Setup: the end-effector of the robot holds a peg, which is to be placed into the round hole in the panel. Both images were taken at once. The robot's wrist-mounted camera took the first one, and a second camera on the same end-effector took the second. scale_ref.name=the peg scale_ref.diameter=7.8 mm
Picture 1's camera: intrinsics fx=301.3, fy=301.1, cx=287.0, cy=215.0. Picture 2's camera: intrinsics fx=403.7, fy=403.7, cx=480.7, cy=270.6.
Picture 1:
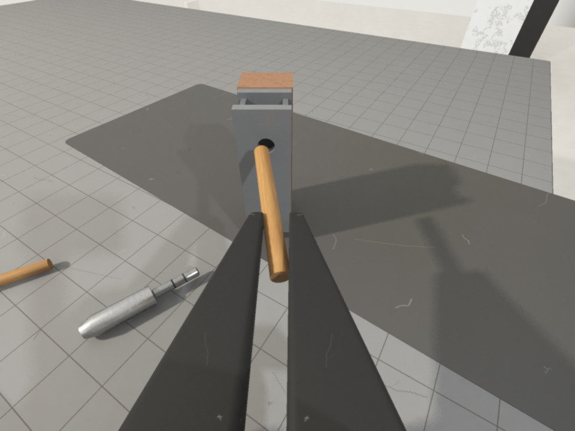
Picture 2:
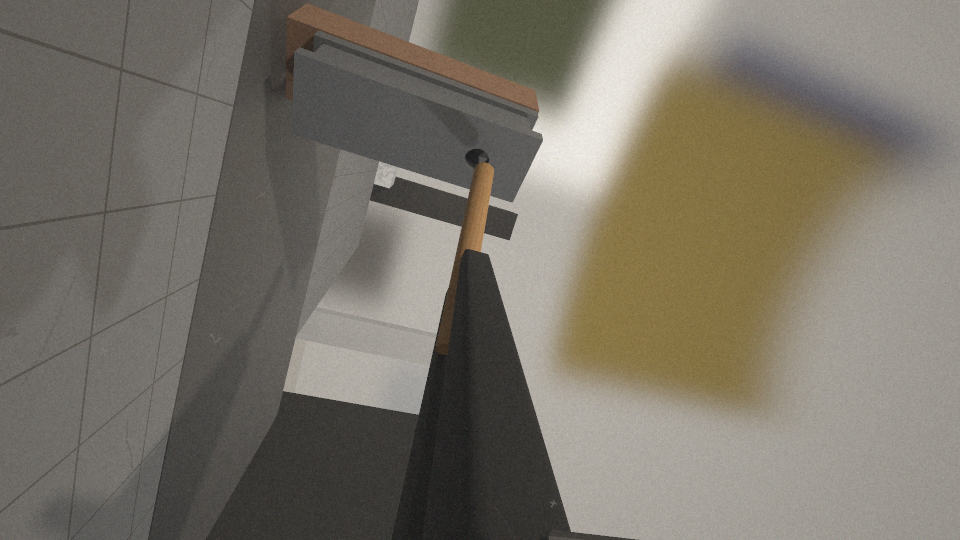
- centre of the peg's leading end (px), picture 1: (261, 151)
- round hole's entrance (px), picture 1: (266, 146)
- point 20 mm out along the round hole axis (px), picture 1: (263, 167)
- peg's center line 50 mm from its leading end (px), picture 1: (272, 221)
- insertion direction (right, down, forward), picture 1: [0.01, -0.70, 0.72]
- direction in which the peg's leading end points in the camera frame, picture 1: [-0.15, -0.73, 0.67]
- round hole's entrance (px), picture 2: (476, 160)
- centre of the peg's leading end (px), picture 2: (484, 170)
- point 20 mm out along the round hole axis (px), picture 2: (475, 187)
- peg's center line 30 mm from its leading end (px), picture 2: (473, 226)
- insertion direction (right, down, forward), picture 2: [0.02, -0.70, 0.72]
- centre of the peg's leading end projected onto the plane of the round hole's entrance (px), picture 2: (484, 158)
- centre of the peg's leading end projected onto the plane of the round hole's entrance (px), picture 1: (262, 142)
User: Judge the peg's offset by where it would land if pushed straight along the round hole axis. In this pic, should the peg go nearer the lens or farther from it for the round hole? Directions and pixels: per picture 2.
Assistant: Farther
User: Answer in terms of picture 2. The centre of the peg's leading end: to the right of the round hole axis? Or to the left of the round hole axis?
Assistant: right
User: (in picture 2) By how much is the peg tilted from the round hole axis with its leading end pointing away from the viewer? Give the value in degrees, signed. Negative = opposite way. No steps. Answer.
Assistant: -8
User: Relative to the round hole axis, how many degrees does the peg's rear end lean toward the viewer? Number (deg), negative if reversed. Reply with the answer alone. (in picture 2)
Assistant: -8
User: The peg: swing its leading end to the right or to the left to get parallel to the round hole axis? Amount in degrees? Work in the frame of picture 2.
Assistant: left, 6°
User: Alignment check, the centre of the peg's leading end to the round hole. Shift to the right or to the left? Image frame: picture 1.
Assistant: right
